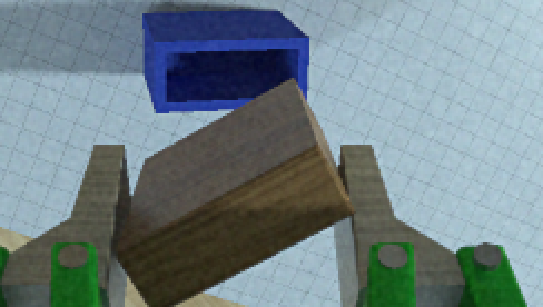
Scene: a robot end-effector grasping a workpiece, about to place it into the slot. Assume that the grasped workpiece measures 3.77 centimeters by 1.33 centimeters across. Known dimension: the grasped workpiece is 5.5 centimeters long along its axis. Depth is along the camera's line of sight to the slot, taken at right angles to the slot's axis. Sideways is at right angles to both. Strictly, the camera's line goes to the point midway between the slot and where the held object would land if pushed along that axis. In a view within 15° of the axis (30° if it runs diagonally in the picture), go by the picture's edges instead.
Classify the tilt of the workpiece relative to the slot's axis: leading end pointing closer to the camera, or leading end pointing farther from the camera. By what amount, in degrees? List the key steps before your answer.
Leading end at (233, 143)
50 mm back along its center line: (233, 223)
If it were straight, that would be at (286, 247)
The difference has a component of 44.2 px closer to the camera
At about 5.21 px/mm, that's 44.2 / 5.21 = 8.5 mm
Its rear end leans asin(8.5 / 50) = 10° that way, so its leading end points farther from the camera
Answer: 10 degrees farther

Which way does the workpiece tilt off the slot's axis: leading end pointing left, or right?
Right

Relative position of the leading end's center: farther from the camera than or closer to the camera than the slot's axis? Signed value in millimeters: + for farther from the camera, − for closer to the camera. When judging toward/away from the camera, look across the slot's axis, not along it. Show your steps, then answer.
Leading end at (233, 143), slot at (232, 75)
Gap along the axis ≈ 61.8 mm
Pushed straight in, it lands at (194, 69)
Its miss has a component of 24.9 px closer to the camera
Scale that way ≈ 3.26 px/mm
Offset = 24.9 / 3.26 = 7.6 mm
Answer: -7.6

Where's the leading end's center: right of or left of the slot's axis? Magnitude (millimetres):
8.7 mm left

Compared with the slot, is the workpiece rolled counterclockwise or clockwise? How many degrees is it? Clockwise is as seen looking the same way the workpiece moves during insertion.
30 degrees counterclockwise

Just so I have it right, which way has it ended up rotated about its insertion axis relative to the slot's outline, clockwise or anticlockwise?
Anticlockwise

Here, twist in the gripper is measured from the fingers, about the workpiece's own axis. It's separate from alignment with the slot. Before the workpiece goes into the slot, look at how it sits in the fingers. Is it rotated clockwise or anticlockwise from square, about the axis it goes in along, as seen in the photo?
It's rotated anticlockwise from square.

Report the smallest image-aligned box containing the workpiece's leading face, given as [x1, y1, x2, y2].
[148, 80, 318, 204]

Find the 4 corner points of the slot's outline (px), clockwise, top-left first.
(165, 52), (299, 48), (297, 97), (166, 102)

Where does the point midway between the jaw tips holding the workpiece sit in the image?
(232, 183)
